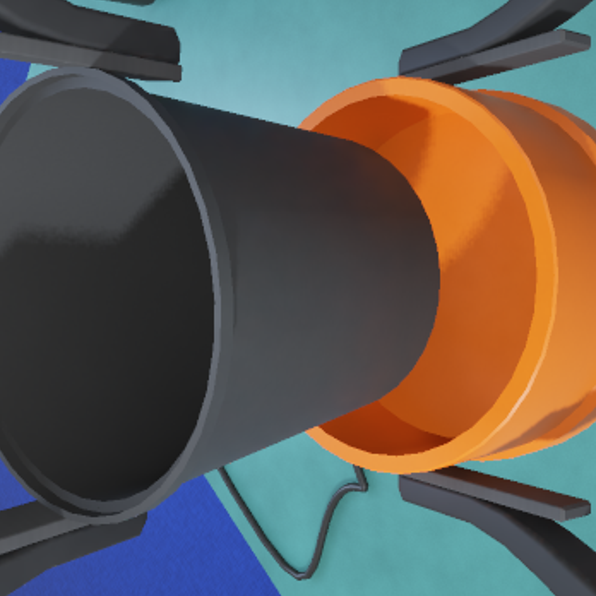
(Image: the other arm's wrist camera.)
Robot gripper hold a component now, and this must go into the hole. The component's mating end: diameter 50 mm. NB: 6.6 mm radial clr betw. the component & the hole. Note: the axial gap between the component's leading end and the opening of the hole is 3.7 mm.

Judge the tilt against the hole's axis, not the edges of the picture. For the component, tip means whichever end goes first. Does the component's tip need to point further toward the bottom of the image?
Yes
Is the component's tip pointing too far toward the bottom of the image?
No
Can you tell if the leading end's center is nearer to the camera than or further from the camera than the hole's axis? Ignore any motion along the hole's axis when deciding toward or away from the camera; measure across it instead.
further
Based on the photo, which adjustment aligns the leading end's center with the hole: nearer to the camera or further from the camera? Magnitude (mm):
9 mm nearer
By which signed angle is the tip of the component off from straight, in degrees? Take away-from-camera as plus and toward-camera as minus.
+6°
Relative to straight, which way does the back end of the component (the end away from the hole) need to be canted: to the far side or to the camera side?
Far side
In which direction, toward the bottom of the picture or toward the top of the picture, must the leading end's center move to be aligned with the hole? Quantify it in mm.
0 mm
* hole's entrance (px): (371, 275)
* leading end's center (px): (318, 275)
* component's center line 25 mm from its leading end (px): (222, 283)
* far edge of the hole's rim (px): (253, 275)
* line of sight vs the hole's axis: 40°
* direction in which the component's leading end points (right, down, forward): [0.68, -0.05, 0.73]
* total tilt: 7°
